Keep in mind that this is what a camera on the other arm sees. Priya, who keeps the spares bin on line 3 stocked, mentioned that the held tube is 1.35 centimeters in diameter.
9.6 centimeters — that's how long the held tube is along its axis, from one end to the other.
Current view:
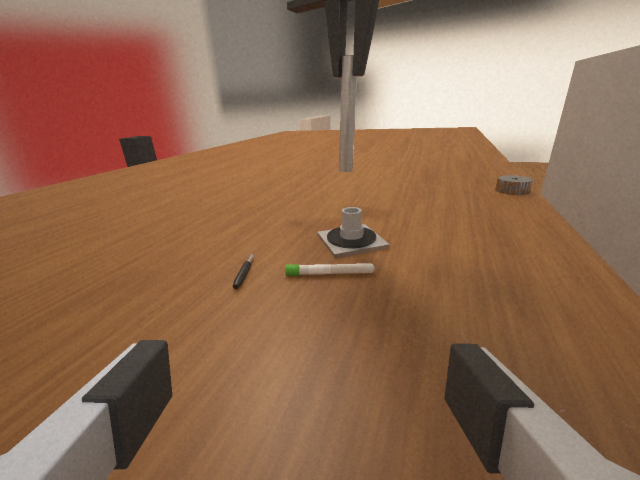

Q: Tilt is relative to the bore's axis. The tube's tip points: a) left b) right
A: a
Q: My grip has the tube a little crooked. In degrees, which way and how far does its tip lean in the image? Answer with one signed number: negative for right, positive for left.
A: 3°
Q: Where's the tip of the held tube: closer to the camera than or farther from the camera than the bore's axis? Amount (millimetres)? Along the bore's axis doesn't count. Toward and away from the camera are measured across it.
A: Hard to tell from this view: somewhere between 5.0 mm closer and 8.0 mm farther. I'd look again from closer, or from another side.
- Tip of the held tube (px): (345,170)
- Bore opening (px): (351,210)
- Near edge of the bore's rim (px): (351,212)
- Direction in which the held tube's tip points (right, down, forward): [0.00, 0.92, 0.38]
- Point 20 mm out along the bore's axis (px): (351,190)
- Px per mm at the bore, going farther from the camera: 0.3
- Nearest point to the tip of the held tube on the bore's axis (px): (351,171)
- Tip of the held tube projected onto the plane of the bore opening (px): (345,208)
